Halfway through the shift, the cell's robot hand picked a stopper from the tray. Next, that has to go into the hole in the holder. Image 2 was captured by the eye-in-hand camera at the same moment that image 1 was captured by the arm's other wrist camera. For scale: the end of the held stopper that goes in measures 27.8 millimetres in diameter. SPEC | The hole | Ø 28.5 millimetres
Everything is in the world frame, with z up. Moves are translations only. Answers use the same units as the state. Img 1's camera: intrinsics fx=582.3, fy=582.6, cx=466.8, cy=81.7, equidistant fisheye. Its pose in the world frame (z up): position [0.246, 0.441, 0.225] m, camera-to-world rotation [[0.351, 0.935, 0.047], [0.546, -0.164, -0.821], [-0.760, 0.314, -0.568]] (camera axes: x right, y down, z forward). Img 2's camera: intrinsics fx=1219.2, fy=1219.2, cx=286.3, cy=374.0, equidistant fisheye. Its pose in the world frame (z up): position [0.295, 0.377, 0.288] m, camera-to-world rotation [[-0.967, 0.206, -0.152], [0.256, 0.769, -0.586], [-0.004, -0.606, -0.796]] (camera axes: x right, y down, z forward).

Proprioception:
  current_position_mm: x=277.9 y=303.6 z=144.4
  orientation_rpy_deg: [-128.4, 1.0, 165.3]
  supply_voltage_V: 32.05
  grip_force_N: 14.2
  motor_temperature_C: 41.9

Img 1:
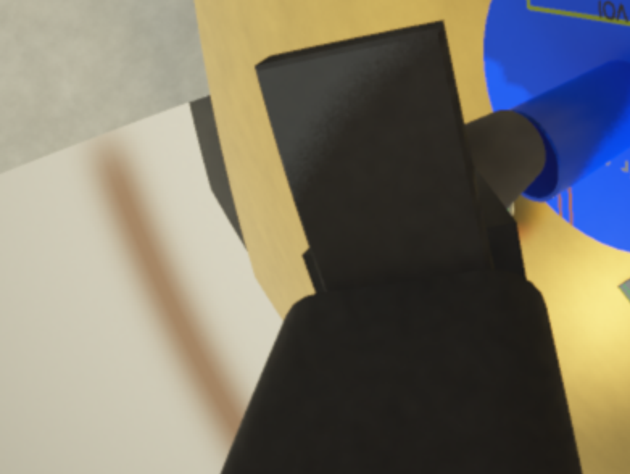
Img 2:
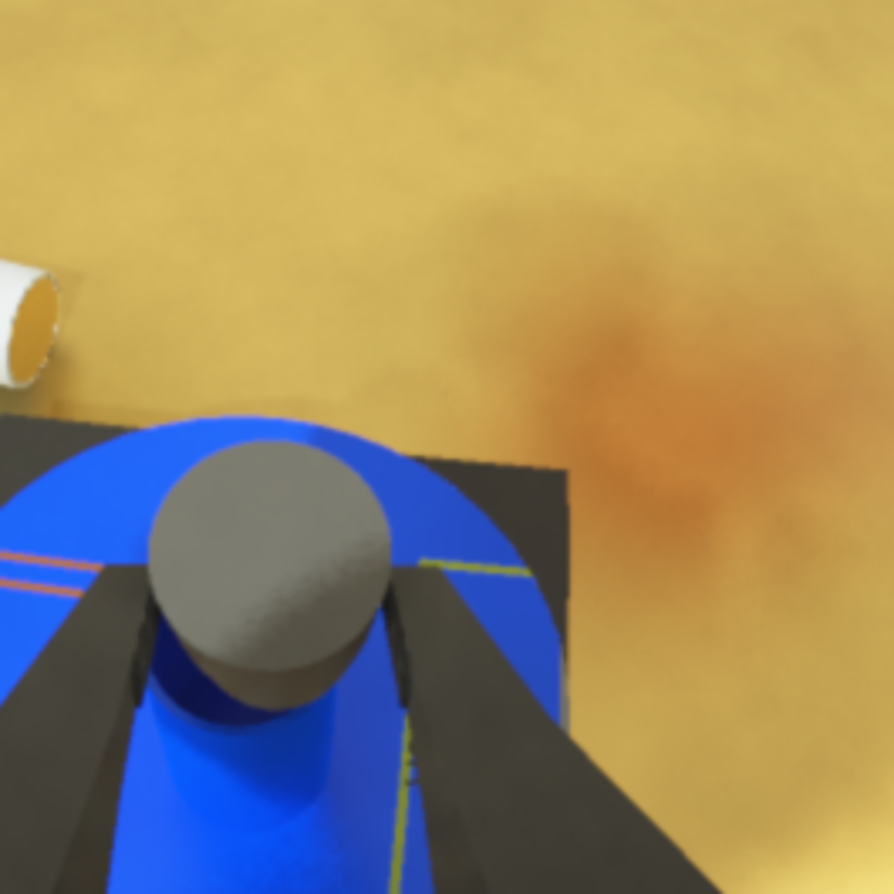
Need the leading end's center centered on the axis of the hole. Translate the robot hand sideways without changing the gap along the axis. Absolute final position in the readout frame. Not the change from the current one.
x=283.4 y=301.3 z=144.4
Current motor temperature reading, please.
41.9 C
